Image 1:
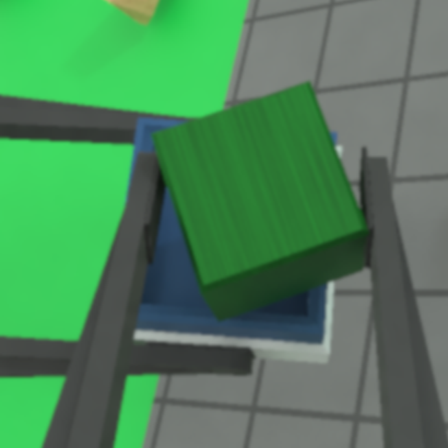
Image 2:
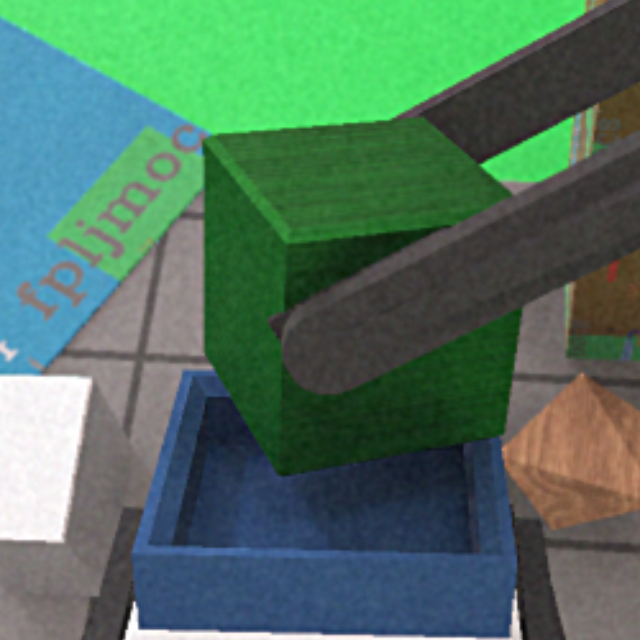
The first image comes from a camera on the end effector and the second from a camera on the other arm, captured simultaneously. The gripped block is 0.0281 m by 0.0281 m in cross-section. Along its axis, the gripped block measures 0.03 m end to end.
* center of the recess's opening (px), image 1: (227, 220)
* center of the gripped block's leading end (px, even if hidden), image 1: (267, 227)
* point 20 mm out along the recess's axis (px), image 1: (221, 187)
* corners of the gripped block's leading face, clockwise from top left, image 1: (181, 187), (309, 143), (356, 268), (222, 316)
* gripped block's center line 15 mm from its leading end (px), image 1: (262, 205)
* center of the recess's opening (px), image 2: (332, 455)
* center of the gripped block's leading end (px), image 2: (348, 398)
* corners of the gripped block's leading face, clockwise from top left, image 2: (212, 361), (403, 333), (493, 438), (283, 476)
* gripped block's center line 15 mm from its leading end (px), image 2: (356, 288)
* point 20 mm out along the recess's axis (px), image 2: (334, 302)
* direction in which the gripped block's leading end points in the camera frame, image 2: [-0.08, 0.83, 0.55]
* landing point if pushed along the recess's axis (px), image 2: (348, 421)
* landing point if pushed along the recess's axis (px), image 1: (267, 232)
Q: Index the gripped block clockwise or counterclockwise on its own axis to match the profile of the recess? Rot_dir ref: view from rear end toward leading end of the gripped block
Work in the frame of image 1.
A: clockwise
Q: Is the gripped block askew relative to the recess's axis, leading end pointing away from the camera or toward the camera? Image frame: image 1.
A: away
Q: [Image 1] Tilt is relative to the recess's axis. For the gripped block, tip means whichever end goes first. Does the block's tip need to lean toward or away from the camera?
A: It needs to lean toward the camera.
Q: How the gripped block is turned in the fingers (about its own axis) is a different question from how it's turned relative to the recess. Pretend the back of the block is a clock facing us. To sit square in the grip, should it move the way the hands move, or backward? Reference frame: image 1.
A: It should move the way the hands move, 20.3°.
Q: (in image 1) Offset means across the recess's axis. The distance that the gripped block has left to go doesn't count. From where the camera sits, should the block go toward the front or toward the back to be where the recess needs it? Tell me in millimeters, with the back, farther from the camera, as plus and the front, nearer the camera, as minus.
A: +3.2 mm
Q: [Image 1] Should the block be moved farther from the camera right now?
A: Yes
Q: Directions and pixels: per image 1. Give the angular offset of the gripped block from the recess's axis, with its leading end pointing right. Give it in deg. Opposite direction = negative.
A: 2.6
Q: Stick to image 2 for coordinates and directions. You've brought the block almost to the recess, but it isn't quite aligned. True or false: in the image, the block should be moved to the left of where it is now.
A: True
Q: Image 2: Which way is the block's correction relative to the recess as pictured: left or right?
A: Left
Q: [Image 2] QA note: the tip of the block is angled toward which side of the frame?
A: Left
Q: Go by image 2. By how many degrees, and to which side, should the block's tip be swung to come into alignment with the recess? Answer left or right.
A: 2.4 degrees, right
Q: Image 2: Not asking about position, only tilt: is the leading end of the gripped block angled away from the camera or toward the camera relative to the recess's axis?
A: away
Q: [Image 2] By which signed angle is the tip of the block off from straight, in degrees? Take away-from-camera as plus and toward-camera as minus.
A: +2.3°
